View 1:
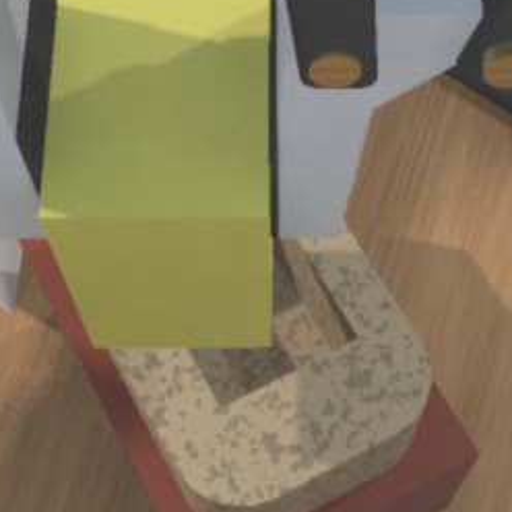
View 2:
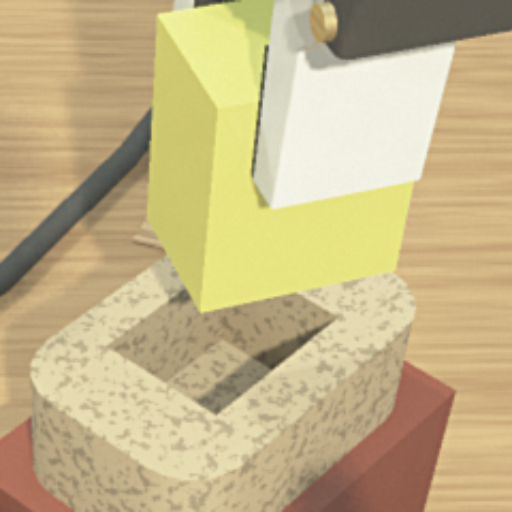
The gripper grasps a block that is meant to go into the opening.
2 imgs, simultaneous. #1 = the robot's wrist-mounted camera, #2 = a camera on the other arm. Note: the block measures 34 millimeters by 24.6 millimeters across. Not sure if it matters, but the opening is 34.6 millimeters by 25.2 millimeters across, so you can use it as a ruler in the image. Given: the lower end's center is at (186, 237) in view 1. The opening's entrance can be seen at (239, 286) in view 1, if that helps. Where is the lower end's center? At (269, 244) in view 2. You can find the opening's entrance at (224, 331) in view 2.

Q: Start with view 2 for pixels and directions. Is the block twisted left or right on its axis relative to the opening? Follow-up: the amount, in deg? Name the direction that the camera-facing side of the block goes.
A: Left, 29°
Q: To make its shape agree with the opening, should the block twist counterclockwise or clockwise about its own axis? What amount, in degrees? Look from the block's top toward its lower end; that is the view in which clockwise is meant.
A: Counterclockwise, 29°
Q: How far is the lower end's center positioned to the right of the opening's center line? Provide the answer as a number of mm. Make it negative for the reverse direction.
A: 6
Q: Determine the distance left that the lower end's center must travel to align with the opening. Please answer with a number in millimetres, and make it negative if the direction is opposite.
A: 6
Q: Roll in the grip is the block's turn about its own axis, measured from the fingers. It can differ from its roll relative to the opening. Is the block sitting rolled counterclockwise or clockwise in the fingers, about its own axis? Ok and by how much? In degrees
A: 0°
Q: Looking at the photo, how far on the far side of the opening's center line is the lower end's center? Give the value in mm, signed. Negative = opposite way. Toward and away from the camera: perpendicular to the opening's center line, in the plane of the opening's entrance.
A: -5
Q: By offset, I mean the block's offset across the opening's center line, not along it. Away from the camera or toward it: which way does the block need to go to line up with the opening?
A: away
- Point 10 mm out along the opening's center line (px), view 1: (237, 259)
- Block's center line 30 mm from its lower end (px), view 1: (166, 118)
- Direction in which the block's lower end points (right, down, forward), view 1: [0.00, 0.36, 0.93]
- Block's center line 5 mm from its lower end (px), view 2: (272, 219)
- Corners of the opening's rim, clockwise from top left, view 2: (106, 345), (231, 254), (339, 317), (216, 415)
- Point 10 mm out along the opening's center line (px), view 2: (228, 287)
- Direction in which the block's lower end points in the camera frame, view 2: [-0.03, 0.61, 0.79]
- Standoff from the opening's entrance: 24 mm
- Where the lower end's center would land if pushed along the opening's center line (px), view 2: (255, 352)
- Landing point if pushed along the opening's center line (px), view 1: (198, 305)
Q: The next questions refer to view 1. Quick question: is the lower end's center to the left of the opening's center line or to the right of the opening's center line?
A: Left
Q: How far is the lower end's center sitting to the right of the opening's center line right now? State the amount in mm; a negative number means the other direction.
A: -7
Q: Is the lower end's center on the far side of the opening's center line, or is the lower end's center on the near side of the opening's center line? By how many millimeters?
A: Near side, 2 mm
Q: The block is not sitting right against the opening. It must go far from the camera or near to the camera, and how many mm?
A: Far from the camera, by 2 mm.
